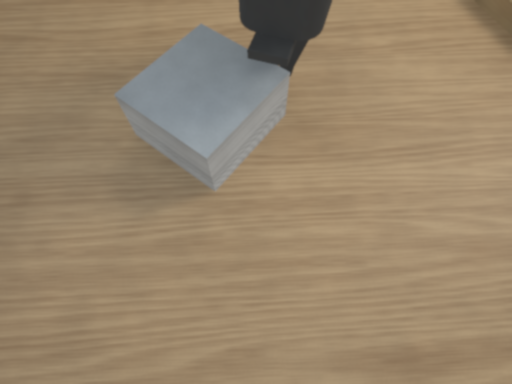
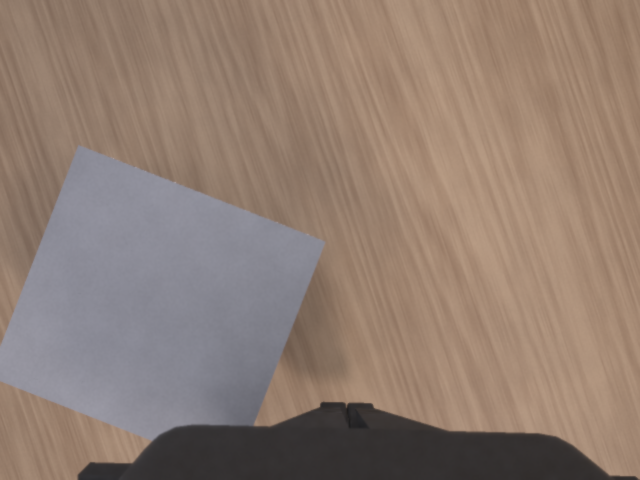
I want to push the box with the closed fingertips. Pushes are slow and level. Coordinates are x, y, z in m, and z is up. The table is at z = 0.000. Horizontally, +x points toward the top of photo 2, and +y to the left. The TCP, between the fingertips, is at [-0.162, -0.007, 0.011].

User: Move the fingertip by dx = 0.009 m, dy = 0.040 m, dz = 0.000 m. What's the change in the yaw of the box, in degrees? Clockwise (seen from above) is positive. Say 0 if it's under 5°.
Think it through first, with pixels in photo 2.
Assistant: The push goes from [346, 412] to [230, 387].
In photo 2, it goes mostly left.
The center of mass is at [179, 299]. Projected to the push's height, it's at [186, 296].
The push's line passes below the center of mass.
Pushing left, below the center of mass, turns it clockwise.
Answer: 22

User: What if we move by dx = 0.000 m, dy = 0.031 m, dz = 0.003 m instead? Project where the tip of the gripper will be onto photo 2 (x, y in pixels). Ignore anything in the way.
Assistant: [255, 415]

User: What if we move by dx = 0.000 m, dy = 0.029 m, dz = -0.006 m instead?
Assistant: [266, 405]

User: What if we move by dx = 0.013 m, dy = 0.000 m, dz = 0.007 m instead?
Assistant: [347, 381]

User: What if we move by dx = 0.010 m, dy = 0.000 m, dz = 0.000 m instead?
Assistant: [346, 383]

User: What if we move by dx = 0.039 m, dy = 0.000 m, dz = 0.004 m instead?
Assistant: [347, 301]
